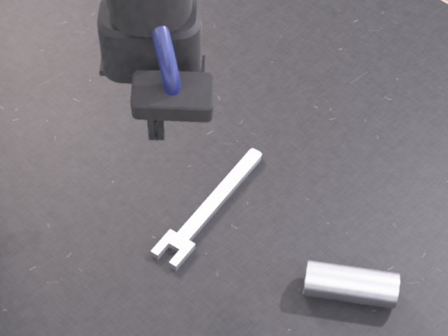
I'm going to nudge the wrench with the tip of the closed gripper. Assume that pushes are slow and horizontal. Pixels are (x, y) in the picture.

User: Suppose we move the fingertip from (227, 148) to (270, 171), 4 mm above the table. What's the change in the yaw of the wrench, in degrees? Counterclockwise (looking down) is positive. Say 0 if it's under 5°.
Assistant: -21
